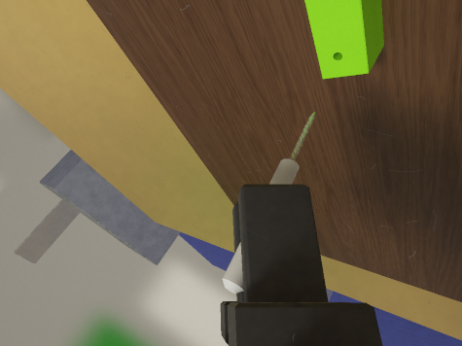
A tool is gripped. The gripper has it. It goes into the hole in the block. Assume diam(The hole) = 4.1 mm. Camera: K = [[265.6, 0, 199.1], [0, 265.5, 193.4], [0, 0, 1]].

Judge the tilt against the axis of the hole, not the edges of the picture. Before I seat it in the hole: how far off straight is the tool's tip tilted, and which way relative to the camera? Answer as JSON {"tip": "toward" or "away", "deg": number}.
{"tip": "away", "deg": 4}
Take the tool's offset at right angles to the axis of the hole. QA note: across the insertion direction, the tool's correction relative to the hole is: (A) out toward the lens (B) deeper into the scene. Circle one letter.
A
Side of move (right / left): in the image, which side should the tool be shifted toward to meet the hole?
Left
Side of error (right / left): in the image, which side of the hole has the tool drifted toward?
Right
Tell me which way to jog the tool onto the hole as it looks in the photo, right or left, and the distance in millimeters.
Left, 4.2 millimeters
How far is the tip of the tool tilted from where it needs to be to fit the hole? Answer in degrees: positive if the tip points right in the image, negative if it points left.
-4°
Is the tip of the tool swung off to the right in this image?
No.
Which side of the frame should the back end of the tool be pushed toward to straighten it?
Left
